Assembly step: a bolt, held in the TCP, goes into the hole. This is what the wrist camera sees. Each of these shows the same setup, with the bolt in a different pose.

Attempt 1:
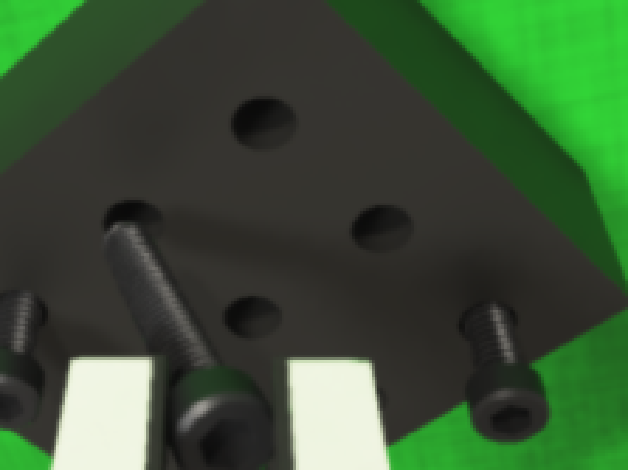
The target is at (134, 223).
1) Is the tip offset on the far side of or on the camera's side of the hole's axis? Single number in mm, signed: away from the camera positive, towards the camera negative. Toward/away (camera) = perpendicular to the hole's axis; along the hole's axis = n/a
-4

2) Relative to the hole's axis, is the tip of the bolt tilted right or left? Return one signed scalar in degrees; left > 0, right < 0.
+13

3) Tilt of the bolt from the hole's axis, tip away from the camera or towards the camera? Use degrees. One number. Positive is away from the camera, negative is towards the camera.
+17

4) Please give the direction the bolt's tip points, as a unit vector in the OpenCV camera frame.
[-0.22, -0.35, 0.91]

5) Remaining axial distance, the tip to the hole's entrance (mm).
9 mm

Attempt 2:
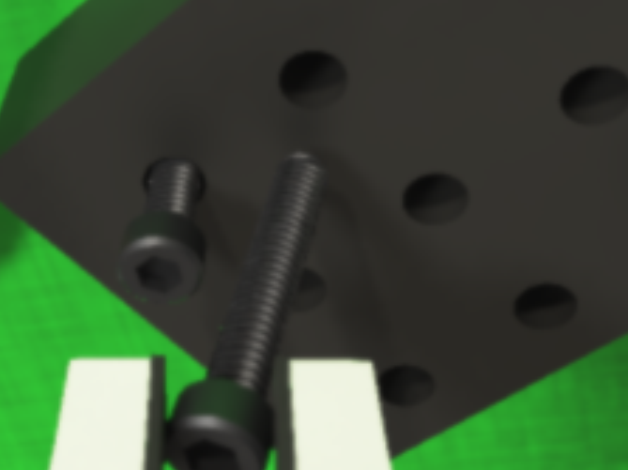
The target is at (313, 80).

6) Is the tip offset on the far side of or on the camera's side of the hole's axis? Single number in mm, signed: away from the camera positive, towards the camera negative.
+10

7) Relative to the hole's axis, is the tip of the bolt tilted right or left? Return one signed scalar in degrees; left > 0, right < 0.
-9

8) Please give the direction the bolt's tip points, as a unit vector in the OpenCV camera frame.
[0.26, -0.58, 0.77]

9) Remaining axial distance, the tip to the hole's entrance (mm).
4 mm

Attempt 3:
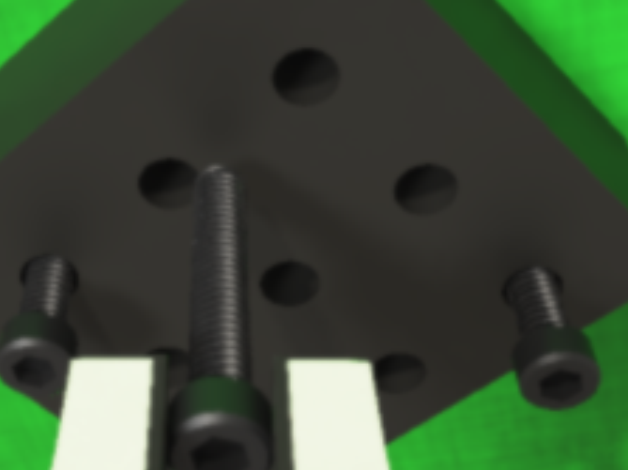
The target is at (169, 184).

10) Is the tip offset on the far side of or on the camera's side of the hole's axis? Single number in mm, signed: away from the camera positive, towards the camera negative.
-4

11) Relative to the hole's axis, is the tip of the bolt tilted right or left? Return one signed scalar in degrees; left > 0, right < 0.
0

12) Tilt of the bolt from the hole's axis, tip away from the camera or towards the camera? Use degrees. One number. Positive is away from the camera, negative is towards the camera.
+4

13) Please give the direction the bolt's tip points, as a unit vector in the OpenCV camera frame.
[0.04, -0.54, 0.84]

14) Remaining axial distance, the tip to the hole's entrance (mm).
6 mm
